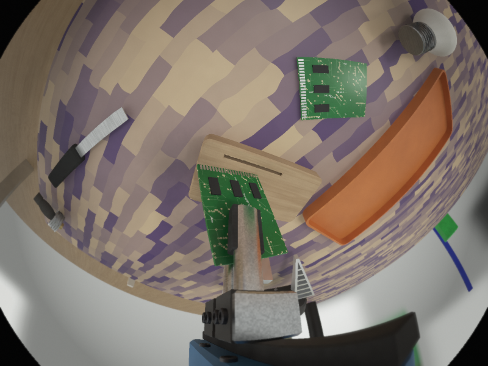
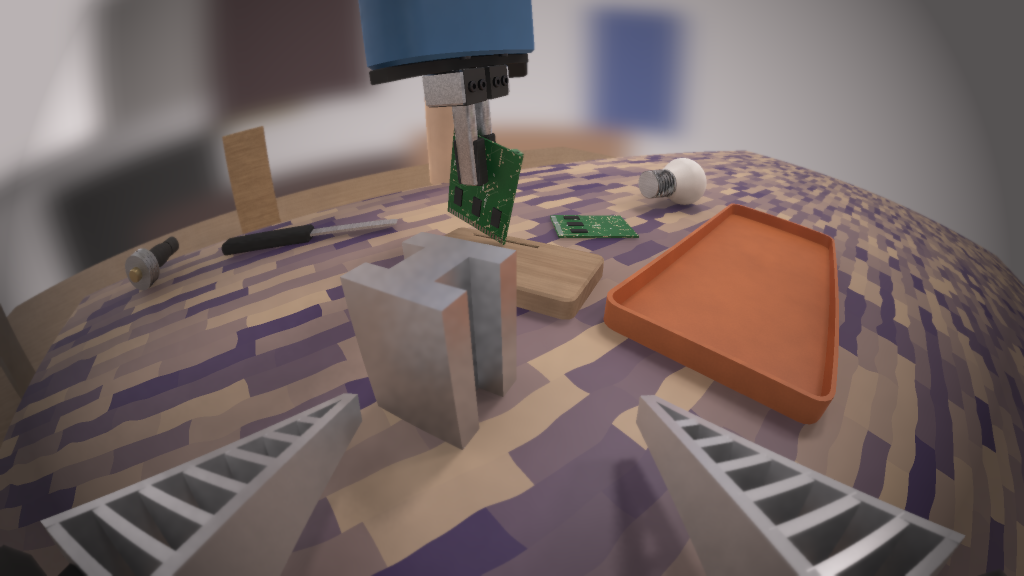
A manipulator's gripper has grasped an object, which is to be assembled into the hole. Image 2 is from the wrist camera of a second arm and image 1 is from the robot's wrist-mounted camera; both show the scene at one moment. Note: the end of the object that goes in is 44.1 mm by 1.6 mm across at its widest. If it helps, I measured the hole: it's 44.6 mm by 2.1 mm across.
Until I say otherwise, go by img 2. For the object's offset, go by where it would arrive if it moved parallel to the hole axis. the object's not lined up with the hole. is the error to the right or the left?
to the left

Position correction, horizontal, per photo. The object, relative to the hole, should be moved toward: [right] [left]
Right

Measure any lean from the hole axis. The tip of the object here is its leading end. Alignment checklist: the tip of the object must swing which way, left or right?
right

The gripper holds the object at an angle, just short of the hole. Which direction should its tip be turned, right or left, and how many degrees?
Right, 9 degrees

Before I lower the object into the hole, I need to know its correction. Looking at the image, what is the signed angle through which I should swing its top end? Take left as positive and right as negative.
9°

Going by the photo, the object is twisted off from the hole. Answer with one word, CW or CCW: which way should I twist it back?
CCW

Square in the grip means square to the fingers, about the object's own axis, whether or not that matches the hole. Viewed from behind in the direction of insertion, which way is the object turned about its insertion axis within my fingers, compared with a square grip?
Clockwise

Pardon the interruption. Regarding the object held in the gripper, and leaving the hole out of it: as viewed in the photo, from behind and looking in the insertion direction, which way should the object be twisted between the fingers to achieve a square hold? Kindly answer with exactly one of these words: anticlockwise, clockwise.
anticlockwise

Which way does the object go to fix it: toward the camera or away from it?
Toward the camera, 4.9 mm.

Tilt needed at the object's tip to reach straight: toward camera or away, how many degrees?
Toward, 19°

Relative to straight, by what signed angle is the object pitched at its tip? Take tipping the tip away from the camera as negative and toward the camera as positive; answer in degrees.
-19°

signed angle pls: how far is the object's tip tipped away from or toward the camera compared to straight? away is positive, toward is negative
+19°
